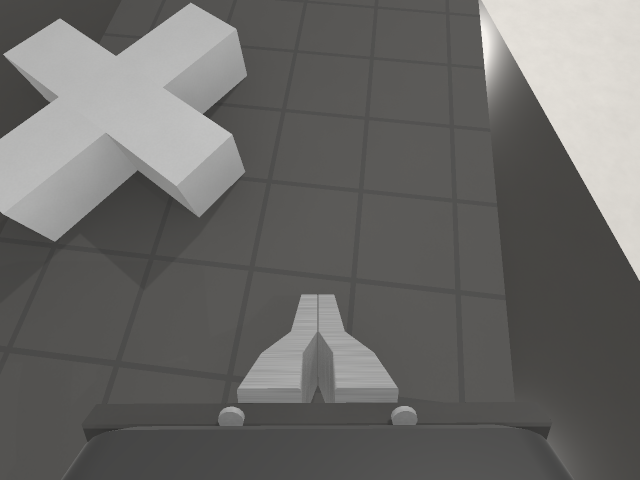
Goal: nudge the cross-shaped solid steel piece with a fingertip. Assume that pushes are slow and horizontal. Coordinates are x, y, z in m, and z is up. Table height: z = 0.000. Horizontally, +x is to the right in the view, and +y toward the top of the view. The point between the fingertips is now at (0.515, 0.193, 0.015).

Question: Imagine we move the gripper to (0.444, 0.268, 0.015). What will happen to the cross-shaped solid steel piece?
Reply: It slides along with almost no turn.

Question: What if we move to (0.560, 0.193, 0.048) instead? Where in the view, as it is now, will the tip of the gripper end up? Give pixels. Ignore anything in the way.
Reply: (497, 297)

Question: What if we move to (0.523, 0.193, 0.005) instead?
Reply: (339, 321)

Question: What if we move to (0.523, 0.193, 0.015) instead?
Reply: (341, 319)

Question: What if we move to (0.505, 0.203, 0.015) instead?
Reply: (290, 289)
